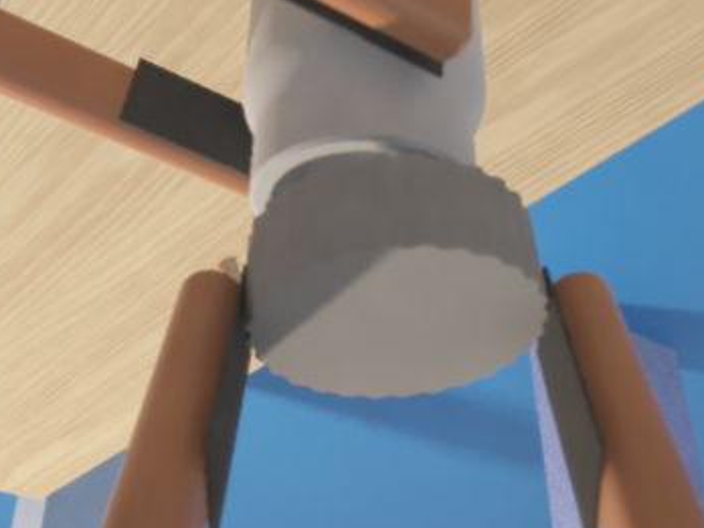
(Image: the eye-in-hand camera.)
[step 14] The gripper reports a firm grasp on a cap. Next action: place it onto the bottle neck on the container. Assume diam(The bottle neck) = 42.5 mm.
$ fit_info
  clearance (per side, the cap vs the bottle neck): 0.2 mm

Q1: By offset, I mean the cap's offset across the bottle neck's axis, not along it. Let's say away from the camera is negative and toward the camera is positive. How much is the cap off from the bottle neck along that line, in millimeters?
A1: +11 mm
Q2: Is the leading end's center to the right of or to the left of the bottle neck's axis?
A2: Right
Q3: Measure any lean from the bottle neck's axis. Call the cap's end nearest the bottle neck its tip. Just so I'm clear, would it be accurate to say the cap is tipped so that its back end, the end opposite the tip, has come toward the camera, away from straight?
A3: Yes
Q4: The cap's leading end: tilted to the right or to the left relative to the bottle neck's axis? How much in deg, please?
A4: 4° left
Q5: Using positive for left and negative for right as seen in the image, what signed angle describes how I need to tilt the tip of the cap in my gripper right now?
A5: -4°
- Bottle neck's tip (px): (363, 203)
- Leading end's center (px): (390, 242)
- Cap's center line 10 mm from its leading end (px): (394, 294)
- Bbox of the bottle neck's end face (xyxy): [253, 141, 474, 256]
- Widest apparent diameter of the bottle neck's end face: 220 px
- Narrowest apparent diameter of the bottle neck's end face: 115 px
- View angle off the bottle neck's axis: 59°
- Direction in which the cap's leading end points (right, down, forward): [-0.06, -0.74, 0.67]
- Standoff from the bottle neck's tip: 14 mm
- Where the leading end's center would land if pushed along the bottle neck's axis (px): (389, 170)
